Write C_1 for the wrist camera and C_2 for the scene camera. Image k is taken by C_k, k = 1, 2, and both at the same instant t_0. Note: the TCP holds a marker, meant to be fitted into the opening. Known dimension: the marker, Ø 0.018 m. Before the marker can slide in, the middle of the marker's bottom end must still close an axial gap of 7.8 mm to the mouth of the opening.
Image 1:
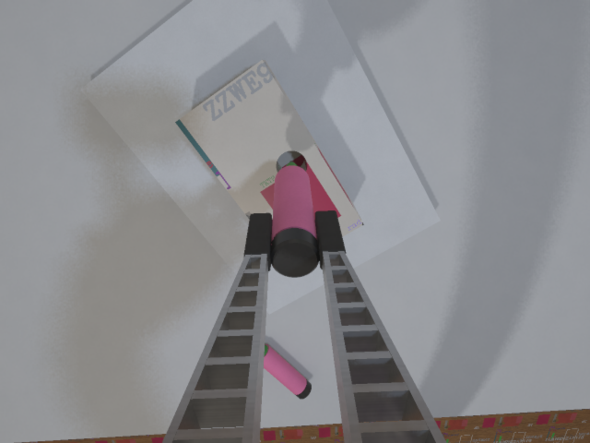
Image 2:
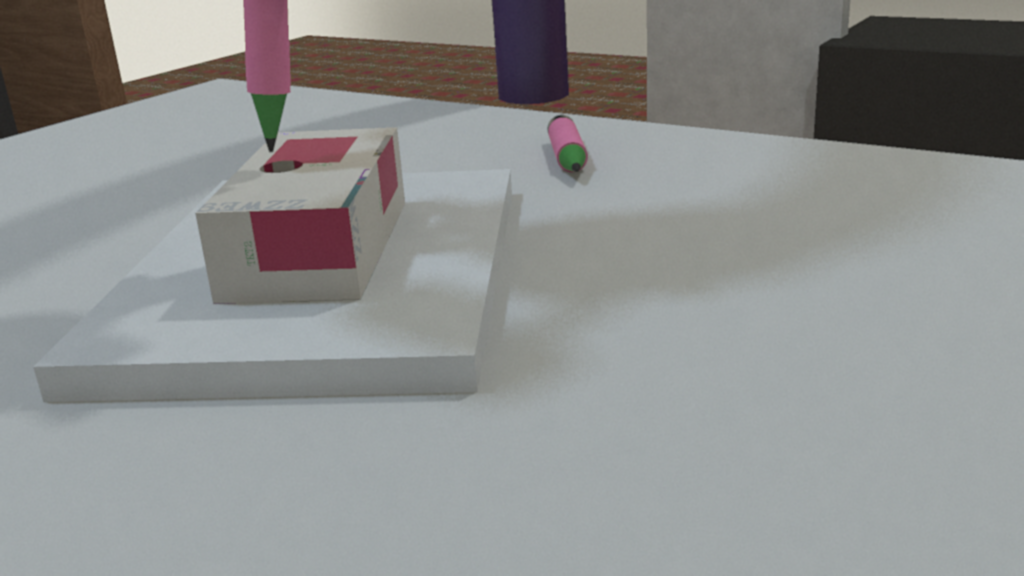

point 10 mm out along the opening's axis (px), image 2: (277, 144)
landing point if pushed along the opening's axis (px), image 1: (291, 158)
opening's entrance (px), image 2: (281, 166)
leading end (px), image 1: (291, 162)
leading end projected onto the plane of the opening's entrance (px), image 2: (273, 169)

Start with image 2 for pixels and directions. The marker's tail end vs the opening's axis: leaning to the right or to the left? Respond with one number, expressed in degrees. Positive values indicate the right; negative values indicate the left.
7

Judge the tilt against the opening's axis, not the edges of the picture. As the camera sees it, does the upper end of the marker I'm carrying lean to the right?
Yes
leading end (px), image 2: (271, 152)

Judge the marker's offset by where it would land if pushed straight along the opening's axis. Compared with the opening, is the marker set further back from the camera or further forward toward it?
Further forward

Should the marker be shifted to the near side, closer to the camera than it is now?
No
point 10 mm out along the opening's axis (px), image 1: (292, 170)
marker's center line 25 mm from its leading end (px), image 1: (292, 181)
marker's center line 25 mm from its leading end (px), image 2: (268, 93)

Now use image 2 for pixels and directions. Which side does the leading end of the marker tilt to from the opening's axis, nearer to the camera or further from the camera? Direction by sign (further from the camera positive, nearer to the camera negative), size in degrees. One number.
-5

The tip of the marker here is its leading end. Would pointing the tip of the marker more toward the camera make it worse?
Yes
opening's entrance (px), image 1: (291, 166)
